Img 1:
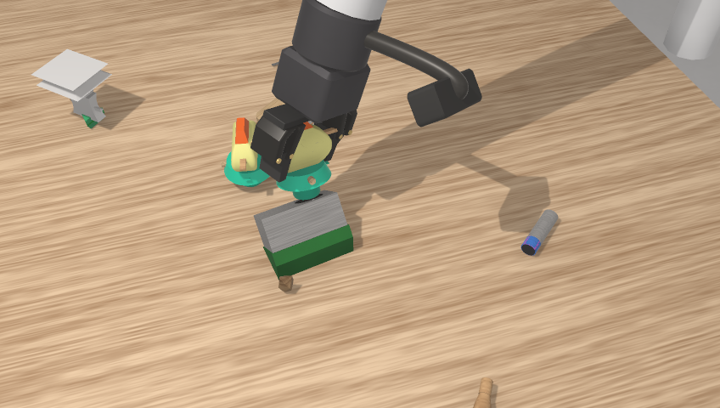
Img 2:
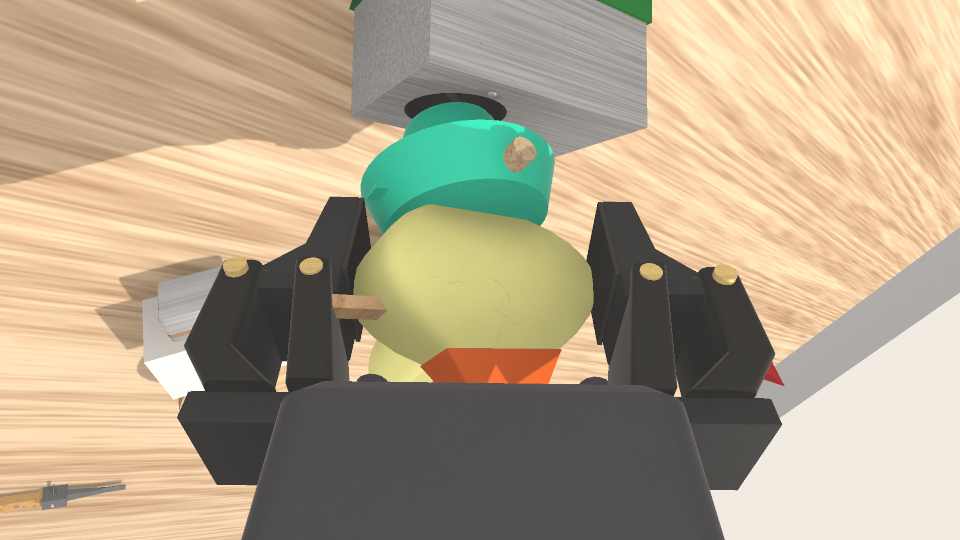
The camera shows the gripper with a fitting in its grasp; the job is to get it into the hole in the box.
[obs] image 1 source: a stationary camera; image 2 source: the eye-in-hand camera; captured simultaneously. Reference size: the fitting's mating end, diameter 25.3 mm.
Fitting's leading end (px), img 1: (307, 193)
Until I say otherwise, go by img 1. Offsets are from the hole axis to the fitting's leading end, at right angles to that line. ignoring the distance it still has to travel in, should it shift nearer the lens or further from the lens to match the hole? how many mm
nearer the lens, 2 mm
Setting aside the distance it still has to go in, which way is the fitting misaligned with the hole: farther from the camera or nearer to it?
Farther
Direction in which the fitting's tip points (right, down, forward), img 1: [0.13, 0.85, 0.50]
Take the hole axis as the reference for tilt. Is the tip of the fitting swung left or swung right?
It's swung left.
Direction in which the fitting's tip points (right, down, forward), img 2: [-0.18, -0.90, 0.40]
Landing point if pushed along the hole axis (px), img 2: (449, 114)
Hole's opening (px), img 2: (455, 112)
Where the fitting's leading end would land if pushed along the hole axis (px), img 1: (308, 198)
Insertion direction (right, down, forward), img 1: [0.30, 0.94, 0.17]
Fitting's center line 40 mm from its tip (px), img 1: (299, 153)
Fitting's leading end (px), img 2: (449, 132)
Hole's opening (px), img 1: (308, 198)
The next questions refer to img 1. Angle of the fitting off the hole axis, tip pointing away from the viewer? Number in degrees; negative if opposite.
21.2
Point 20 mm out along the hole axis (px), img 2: (454, 186)
